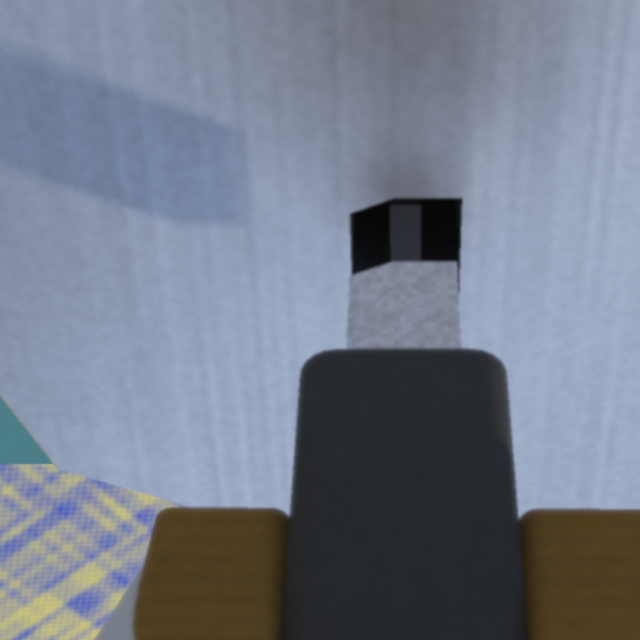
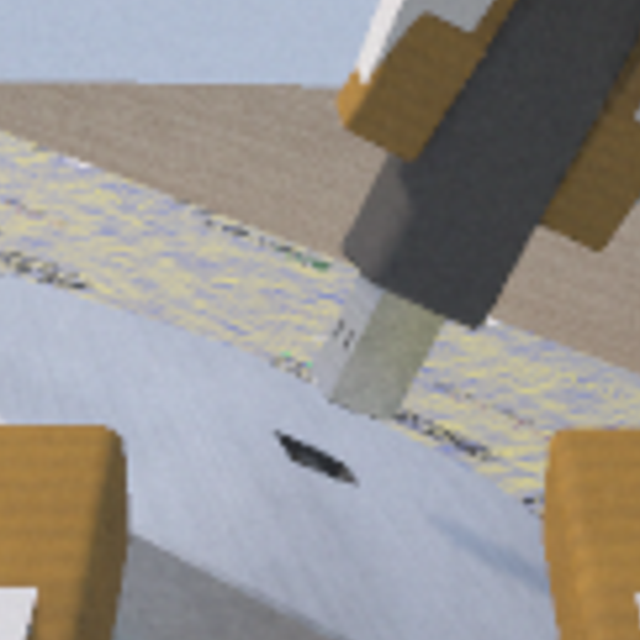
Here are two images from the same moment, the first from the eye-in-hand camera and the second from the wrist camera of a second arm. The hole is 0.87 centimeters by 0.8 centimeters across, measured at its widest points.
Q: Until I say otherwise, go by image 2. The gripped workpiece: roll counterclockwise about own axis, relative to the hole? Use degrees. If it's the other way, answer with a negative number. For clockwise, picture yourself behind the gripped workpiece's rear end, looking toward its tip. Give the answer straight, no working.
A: 0.0

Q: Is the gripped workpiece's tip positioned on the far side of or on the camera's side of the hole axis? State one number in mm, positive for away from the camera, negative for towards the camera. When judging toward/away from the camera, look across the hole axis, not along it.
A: 0
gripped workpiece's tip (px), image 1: (402, 306)
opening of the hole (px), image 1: (405, 248)
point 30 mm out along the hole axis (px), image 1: (405, 555)
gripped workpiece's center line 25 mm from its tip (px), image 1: (403, 575)
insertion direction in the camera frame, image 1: [0.03, -0.68, 0.73]
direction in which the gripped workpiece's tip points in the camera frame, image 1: [0.03, -0.68, 0.74]
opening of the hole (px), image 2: (317, 459)
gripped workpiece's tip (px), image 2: (349, 401)
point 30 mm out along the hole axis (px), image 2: (464, 182)
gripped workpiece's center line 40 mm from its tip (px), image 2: (549, 22)
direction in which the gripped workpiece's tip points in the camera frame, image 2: [-0.45, 0.88, 0.18]
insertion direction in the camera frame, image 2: [-0.45, 0.88, 0.17]
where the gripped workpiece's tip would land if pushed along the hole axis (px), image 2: (318, 459)
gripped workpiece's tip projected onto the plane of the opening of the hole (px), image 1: (403, 250)
